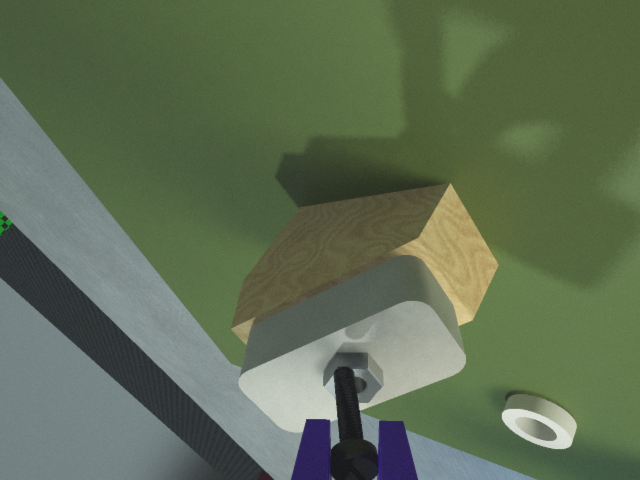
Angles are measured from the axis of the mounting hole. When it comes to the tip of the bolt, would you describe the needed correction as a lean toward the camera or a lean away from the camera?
Toward
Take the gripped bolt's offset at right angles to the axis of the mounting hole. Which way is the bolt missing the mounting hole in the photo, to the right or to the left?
It's missing it to the left.
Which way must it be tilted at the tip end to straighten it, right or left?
right
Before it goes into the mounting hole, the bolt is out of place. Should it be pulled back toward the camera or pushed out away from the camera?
Pushed out
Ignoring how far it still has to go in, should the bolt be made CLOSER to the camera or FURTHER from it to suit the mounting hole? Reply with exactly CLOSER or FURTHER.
FURTHER
